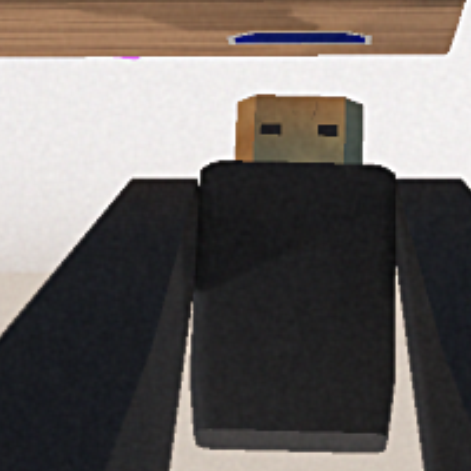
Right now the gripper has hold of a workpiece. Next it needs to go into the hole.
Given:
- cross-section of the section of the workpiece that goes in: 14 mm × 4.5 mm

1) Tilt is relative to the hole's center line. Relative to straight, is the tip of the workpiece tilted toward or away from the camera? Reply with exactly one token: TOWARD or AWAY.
AWAY

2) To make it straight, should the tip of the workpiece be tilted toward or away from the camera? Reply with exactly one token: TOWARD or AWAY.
TOWARD

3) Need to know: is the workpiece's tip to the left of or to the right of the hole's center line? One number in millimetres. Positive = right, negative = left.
0

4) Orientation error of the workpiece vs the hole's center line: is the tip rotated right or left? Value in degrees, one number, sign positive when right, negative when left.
1

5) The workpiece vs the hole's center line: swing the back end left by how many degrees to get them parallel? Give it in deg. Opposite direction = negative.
-1
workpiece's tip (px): [300, 103]
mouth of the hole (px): [299, 37]
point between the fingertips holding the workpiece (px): [296, 210]
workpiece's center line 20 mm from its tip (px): [295, 273]
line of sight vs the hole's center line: 77°
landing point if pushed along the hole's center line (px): [300, 37]
